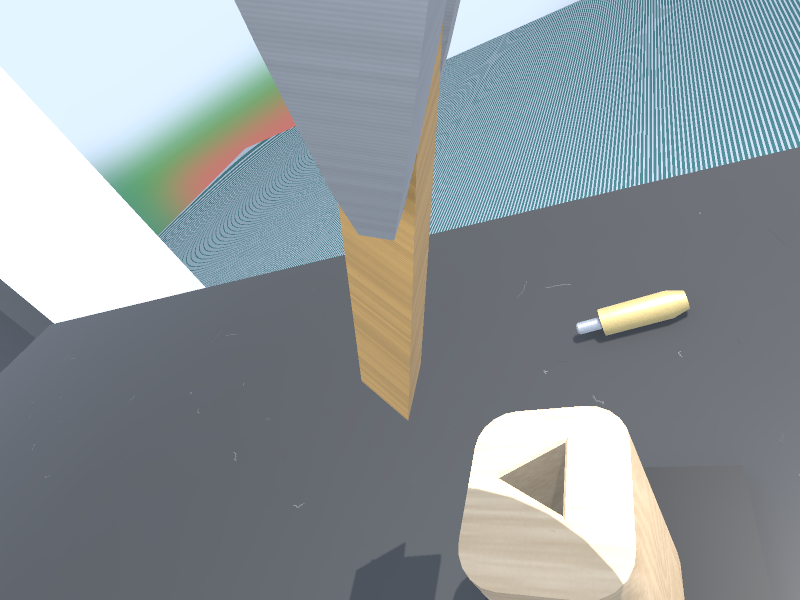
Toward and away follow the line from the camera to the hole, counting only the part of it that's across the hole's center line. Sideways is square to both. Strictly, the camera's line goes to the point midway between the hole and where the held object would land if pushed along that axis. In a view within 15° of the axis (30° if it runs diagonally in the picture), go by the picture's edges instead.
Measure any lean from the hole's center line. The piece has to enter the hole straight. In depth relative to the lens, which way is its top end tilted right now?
Toward the lens
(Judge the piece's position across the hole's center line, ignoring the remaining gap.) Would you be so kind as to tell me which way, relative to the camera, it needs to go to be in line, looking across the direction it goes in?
Toward the camera
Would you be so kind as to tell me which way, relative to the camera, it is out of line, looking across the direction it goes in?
Away from the camera
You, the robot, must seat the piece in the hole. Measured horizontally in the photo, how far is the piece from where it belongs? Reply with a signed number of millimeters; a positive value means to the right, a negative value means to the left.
-18 mm
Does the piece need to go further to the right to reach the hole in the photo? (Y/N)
Y
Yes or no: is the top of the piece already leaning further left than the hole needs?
no
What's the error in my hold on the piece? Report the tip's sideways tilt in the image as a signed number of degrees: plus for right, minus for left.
-17°
